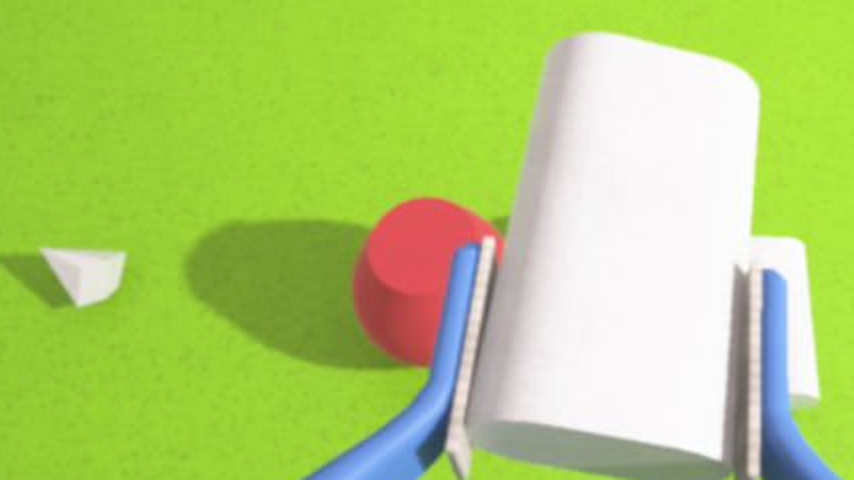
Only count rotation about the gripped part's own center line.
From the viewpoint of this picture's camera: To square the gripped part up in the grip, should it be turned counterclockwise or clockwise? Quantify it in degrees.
10° counterclockwise
